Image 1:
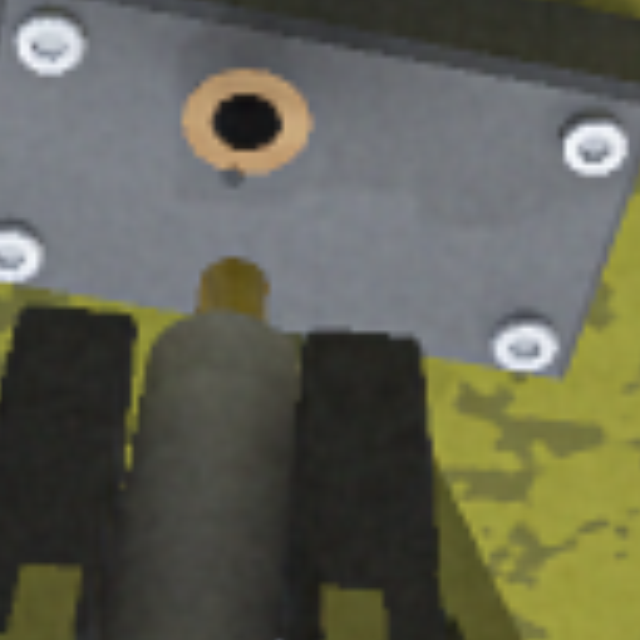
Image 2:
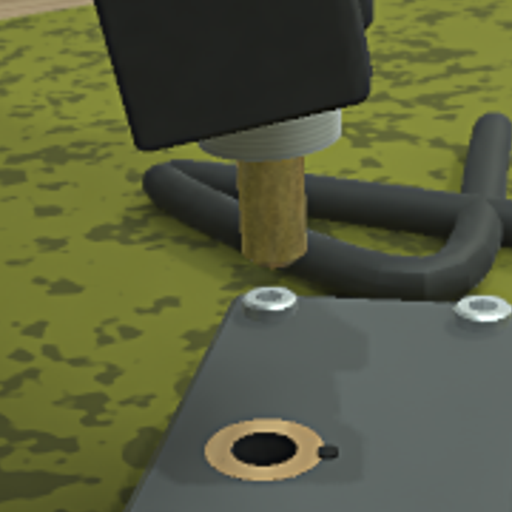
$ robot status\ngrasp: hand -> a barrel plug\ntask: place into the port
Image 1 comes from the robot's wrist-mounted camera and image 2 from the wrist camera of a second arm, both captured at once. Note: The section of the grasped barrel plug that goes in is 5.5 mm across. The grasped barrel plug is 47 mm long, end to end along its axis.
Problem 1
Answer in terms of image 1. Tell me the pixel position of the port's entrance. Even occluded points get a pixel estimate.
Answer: (246, 122)

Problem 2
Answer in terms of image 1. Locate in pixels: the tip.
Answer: (235, 279)

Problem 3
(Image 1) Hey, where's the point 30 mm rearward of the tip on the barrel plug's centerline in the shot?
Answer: (199, 564)

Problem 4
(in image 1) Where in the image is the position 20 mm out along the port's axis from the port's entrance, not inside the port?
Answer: (235, 271)

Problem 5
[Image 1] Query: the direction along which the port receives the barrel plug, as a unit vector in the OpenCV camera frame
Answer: [0.00, -0.47, 0.88]

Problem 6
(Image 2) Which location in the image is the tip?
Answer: (274, 258)

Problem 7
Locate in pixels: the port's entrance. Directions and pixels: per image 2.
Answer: (264, 449)

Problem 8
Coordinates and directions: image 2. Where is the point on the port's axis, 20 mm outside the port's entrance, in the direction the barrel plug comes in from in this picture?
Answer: (257, 249)

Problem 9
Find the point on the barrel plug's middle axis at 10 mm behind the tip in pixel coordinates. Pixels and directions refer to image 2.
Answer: (269, 147)

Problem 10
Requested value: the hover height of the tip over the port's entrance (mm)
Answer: 19.1 mm

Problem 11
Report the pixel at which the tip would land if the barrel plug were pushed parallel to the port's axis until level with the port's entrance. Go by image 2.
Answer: (280, 449)

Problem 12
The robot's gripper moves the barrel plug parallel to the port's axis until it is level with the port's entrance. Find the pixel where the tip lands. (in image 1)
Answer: (245, 136)

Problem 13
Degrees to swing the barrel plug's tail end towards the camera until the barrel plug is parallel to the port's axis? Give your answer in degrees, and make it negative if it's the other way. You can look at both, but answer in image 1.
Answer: -1

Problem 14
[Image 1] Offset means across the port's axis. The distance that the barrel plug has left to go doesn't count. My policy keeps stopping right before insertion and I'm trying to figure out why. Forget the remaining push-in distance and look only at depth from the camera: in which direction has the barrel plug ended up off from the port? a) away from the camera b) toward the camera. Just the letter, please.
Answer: a

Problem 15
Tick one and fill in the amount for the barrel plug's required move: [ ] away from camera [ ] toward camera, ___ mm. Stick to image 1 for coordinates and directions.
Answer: Toward camera, 1.5 mm
